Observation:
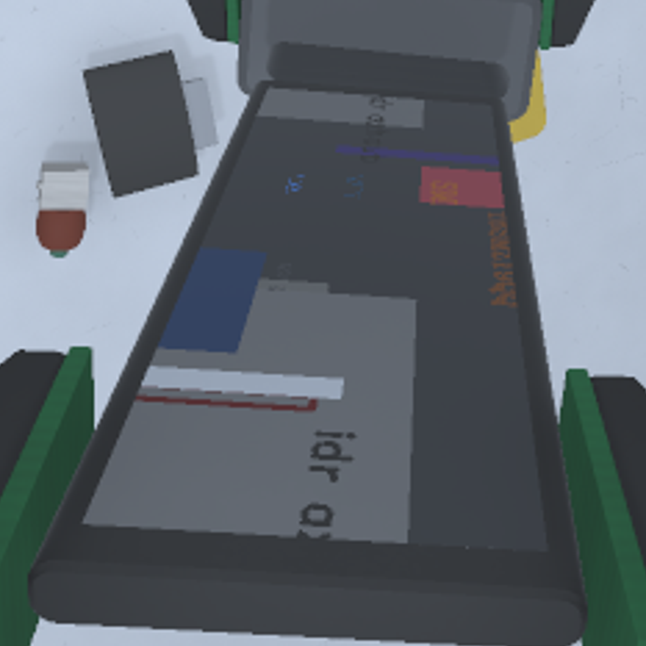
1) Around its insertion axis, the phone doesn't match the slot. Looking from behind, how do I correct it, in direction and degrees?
Clockwise by 2.0°
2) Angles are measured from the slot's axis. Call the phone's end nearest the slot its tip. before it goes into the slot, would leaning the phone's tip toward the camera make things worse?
yes
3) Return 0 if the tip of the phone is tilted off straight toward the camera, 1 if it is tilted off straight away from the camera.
0
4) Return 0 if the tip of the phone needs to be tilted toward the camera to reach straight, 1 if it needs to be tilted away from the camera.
1
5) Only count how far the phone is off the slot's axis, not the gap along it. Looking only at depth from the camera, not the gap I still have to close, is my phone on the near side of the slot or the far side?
It's on the far side.
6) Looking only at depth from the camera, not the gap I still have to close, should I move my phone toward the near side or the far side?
Toward the near side.
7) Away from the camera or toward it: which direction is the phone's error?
Away from the camera.
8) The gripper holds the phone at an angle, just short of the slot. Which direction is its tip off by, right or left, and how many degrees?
Right, 3.4 degrees
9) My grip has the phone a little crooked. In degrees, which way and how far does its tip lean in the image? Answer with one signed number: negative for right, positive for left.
-3.4°
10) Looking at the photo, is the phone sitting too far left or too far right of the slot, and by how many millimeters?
Too far left, 2.0 mm
